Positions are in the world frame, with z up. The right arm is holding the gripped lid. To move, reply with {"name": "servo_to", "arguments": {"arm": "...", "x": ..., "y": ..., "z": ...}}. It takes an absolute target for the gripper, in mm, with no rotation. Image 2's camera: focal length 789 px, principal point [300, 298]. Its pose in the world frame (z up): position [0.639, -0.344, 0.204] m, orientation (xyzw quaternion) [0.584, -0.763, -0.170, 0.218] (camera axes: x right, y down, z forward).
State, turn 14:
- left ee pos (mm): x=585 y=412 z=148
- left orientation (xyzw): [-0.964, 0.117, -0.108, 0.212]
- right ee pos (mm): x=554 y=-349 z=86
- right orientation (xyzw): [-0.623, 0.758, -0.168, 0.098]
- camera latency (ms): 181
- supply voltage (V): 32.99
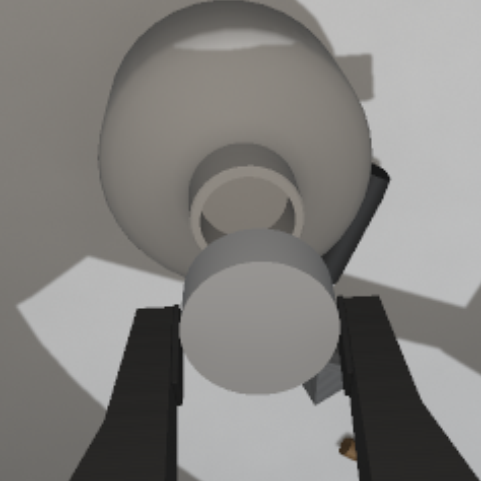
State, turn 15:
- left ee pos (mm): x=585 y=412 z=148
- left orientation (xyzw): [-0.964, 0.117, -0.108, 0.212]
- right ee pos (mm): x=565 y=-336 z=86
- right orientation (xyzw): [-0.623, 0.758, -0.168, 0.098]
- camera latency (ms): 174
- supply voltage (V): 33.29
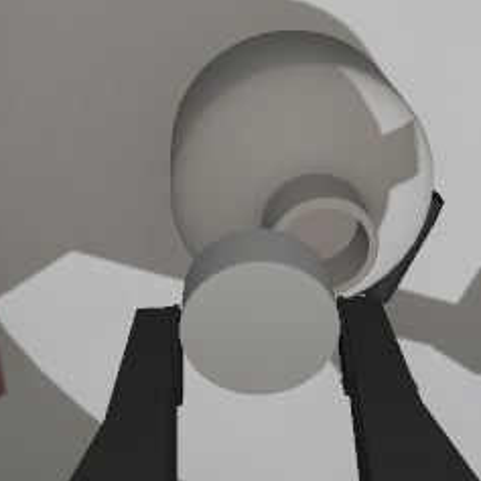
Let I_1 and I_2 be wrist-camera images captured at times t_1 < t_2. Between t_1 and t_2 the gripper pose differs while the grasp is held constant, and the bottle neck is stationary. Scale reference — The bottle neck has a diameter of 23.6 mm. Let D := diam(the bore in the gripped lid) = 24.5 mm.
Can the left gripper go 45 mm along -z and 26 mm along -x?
{"name": "servo_to", "arguments": {"arm": "left", "x": 559, "y": 412, "z": 103}}
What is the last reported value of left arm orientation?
[-0.964, 0.117, -0.108, 0.212]
